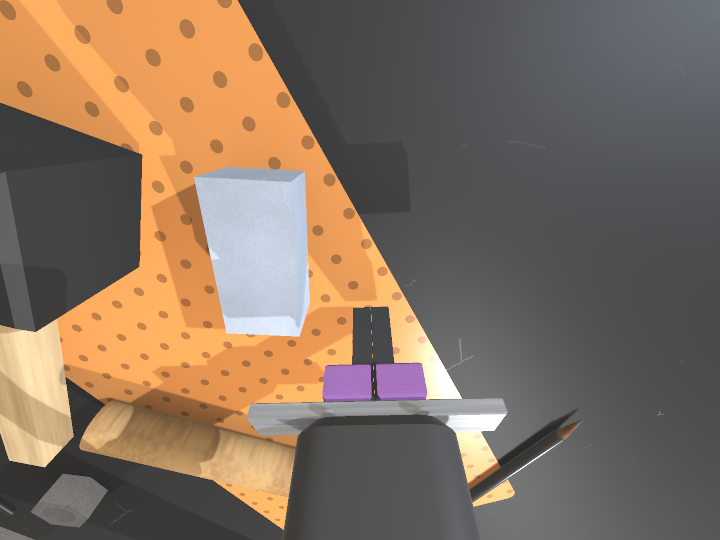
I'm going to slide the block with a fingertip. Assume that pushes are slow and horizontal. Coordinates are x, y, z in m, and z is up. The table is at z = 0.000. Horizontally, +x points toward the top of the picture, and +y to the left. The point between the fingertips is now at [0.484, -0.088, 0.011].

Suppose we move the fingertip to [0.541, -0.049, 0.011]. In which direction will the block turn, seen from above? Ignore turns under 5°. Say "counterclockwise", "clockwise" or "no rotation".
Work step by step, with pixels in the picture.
The push goes from [371, 317] to [283, 211].
In the picture, it goes mostly up.
The center of mass is at [264, 254].
The push's line passes right of the center of mass.
Pushing up, right of the center of mass, turns it counterclockwise.
Answer: counterclockwise
